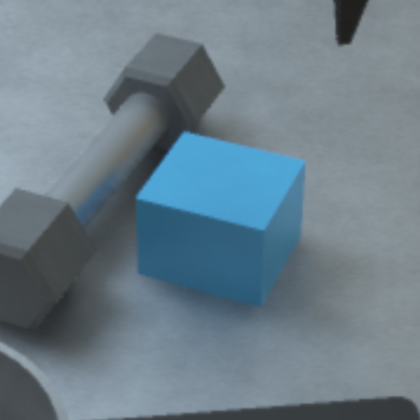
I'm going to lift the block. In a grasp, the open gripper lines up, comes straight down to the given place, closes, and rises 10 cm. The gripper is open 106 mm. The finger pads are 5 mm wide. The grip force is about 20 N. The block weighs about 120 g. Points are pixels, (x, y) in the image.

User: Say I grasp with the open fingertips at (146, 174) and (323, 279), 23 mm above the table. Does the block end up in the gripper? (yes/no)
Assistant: yes
